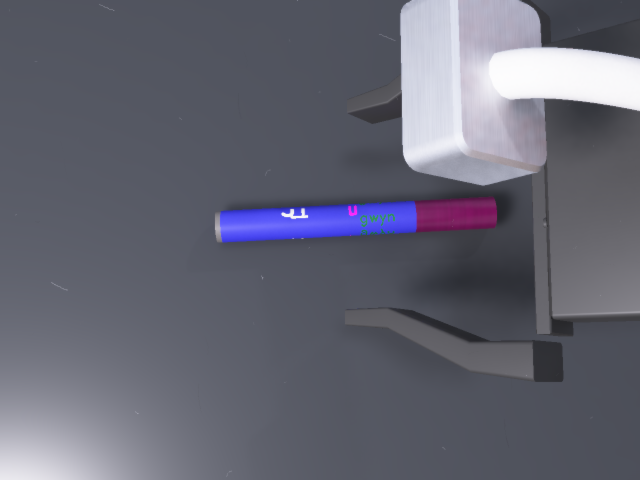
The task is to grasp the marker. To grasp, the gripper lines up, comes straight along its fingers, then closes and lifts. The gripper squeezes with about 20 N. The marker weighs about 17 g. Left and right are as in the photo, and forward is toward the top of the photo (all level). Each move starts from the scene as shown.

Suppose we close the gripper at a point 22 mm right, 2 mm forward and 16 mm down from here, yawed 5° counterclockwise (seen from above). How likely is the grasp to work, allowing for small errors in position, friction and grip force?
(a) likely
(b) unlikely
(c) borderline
b

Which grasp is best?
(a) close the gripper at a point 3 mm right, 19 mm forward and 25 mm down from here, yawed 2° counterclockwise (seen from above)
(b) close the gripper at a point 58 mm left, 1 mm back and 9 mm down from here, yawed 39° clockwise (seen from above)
(a)

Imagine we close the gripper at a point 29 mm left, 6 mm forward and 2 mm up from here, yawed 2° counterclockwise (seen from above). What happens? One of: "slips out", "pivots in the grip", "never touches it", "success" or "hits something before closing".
never touches it
